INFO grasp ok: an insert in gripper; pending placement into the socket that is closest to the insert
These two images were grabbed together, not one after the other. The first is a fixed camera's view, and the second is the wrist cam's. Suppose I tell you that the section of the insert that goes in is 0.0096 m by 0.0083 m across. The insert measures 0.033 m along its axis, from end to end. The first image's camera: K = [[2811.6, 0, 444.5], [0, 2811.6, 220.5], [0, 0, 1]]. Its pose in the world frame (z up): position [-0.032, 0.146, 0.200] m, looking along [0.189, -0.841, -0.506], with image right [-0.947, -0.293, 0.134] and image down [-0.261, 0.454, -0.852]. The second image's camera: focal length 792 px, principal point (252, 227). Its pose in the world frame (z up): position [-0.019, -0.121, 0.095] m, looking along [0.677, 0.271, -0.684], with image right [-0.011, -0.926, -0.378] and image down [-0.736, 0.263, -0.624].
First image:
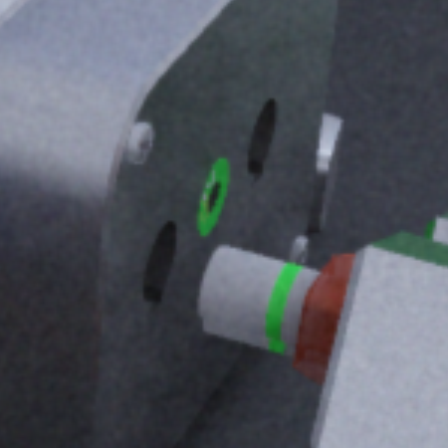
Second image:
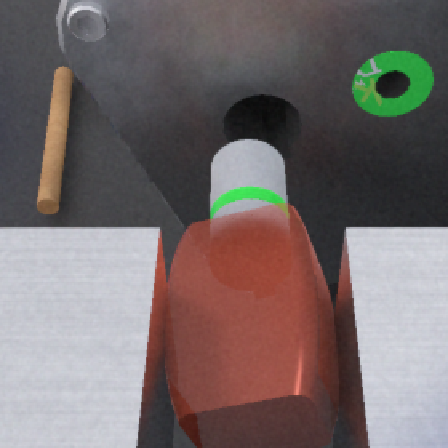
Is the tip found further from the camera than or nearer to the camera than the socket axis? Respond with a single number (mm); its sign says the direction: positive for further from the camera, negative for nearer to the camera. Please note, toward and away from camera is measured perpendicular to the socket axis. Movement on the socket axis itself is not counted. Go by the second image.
0.1
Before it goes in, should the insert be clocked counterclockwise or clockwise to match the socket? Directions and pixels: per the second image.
counterclockwise
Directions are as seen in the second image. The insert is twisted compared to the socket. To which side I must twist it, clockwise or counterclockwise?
Counterclockwise
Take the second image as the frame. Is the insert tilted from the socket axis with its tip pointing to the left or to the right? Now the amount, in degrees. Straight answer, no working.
Left, 1°
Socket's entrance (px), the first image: (160, 262)
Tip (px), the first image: (211, 282)
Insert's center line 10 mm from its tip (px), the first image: (299, 306)
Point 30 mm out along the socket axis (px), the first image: (421, 336)
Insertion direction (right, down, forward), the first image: [-0.95, -0.26, 0.19]
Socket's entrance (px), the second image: (262, 126)
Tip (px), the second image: (247, 165)
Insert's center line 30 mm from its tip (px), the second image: (255, 399)
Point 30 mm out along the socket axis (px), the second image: (268, 335)
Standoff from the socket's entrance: 6.6 mm
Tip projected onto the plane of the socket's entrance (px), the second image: (247, 127)
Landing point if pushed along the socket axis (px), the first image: (154, 265)
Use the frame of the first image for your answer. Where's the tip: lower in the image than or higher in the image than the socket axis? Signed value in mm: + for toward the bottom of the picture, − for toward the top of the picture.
0.5
